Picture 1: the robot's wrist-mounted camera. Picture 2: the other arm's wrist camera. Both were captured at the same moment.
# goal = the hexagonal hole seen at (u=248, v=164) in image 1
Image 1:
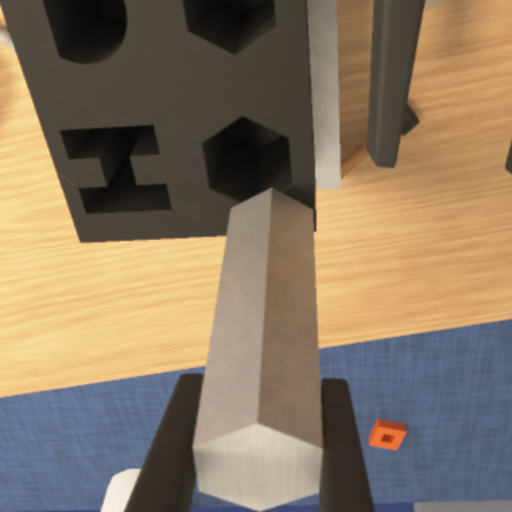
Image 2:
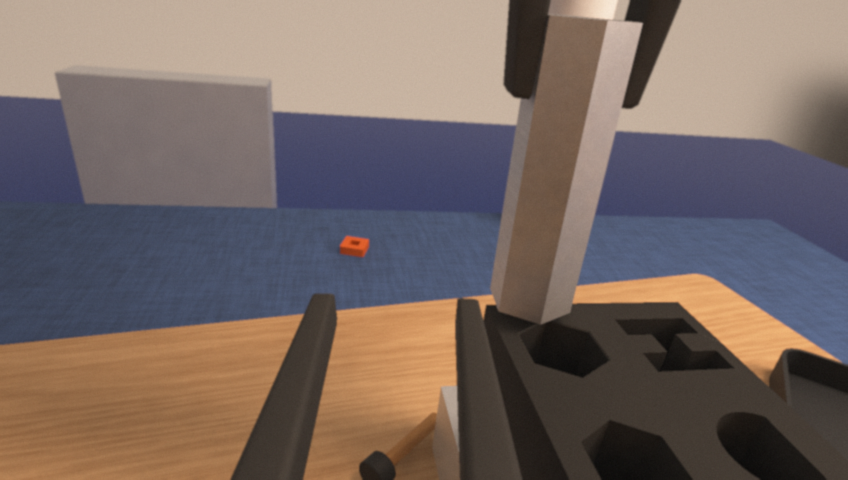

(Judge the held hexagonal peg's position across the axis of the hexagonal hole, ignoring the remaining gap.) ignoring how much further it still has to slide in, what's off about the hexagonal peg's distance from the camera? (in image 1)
it's too far
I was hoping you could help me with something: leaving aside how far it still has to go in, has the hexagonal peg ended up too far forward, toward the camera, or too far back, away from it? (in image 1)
back
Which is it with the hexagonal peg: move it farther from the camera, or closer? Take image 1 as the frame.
Move it closer to the camera, 21.4 mm.
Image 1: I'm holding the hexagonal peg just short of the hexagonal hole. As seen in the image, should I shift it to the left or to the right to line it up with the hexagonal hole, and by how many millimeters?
To the left, 11.2 mm
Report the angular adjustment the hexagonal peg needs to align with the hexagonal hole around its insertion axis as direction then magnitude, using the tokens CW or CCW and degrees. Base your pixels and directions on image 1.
CCW 5
